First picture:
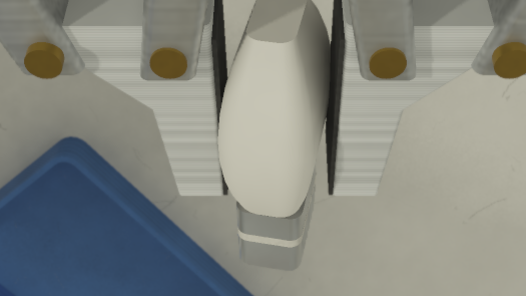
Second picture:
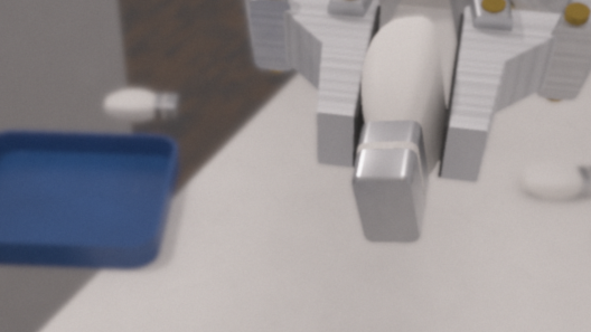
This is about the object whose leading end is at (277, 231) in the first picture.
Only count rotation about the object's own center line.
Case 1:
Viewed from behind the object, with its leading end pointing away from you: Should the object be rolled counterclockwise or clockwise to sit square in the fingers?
counterclockwise
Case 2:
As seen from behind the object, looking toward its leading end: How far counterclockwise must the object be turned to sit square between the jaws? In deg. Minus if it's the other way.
11
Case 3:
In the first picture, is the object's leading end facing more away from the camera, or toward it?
away
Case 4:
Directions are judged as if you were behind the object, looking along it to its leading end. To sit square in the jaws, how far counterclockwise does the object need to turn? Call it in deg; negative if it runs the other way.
11
